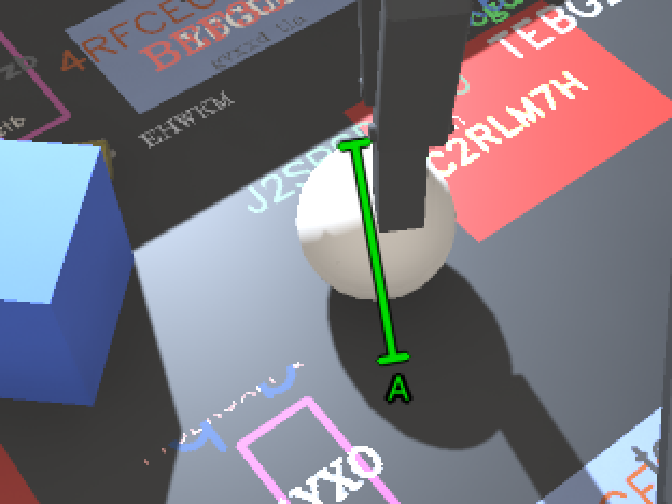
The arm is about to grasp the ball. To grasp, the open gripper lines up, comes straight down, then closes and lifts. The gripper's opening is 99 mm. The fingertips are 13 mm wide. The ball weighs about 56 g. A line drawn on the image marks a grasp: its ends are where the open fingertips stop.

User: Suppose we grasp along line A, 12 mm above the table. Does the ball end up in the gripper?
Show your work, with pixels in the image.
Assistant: Open fingertips: (354, 144) and (393, 358)
Way in: clear.
The fingers overlap it by 44 mm from their tips.
Width at the pads: 56 mm
Once gripped, the pads press on it head-on.
Weight: about 56 g
Center of mass: (376, 220), 1 mm horizontally from the middle of where it's gripped
The pads can hold that.
Answer: Yes.
